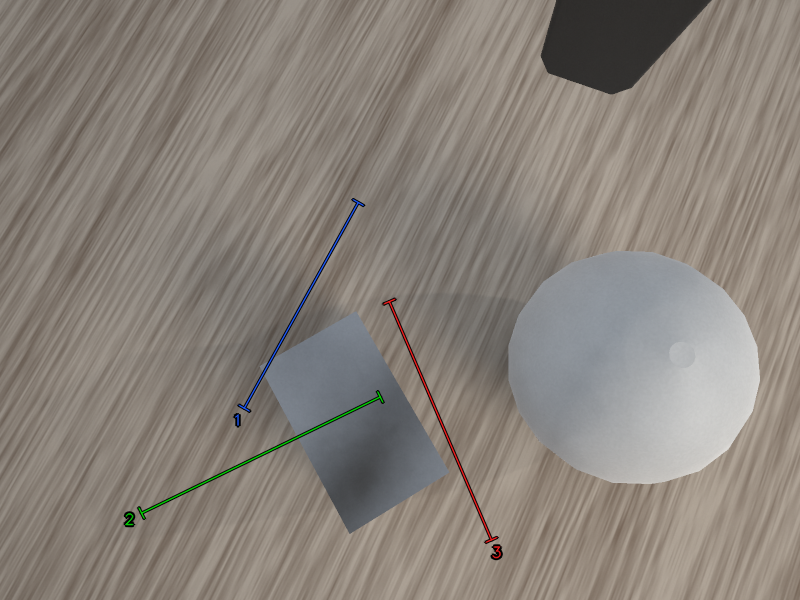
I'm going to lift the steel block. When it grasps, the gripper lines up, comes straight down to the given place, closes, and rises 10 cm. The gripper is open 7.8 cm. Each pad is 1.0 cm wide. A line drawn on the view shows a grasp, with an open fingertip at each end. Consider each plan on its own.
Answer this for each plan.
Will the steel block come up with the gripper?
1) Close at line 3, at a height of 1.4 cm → No
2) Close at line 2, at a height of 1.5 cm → No
